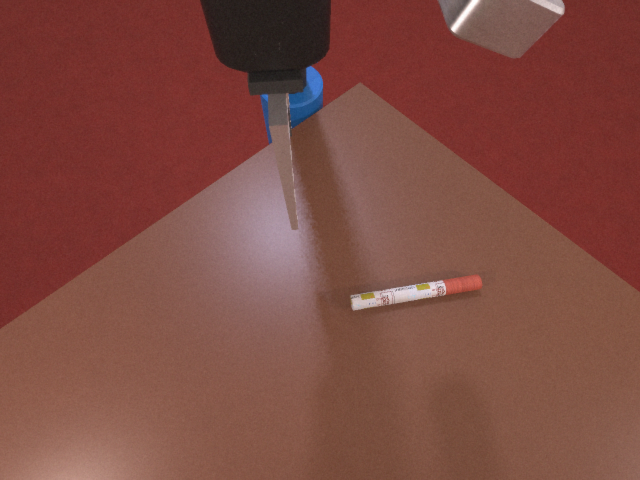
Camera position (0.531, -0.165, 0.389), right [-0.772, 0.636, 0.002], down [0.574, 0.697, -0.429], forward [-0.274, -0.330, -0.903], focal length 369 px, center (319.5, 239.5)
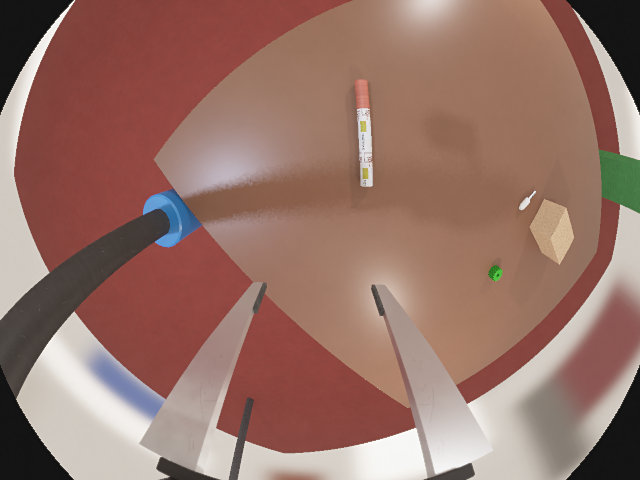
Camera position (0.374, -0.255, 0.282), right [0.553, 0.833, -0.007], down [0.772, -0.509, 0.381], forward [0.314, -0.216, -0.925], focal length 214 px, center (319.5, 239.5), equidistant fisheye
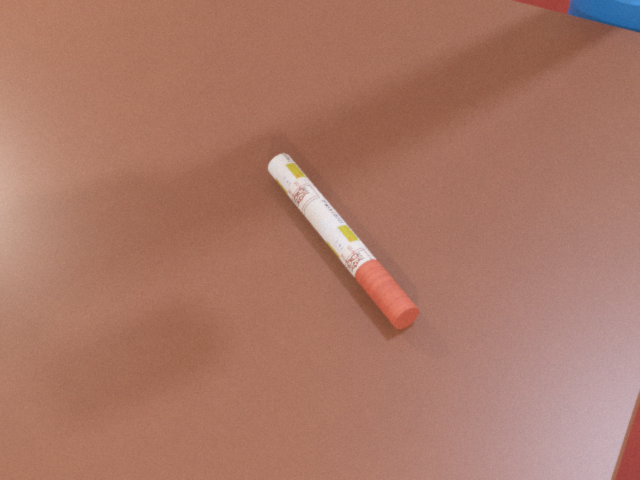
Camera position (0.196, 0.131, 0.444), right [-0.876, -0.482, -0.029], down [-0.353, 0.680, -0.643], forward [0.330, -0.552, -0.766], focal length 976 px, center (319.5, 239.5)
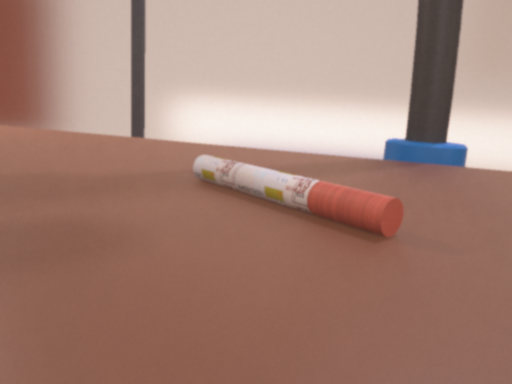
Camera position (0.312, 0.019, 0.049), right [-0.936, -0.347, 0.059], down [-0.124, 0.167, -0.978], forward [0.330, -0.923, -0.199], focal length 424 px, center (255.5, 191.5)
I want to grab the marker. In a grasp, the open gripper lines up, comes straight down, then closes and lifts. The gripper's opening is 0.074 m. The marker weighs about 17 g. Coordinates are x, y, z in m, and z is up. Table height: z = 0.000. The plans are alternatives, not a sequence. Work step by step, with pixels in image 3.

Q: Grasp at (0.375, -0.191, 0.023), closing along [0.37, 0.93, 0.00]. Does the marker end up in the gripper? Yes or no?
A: Open fingertips: (288, 252) and (386, 188)
Their height above the table: 0.023 m
Way in: clear.
Between the pads: nothing. They close 0.007 m short of it.
Answer: No

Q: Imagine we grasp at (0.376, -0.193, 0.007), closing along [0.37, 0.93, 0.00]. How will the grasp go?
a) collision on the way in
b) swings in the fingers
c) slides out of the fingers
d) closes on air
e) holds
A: Open fingertips: (290, 267) and (386, 204)
Their height above the table: 0.007 m
Way in: clear.
The fingers overlap it by 0.009 m from their tips.
Width at the pads: 0.016 m
Once gripped, the pads press on it about 10° from head-on.
Weight: about 17 g
Center of mass: (338, 236), 0.001 m horizontally from the middle of where it's gripped
The pads can hold that.
Answer: e
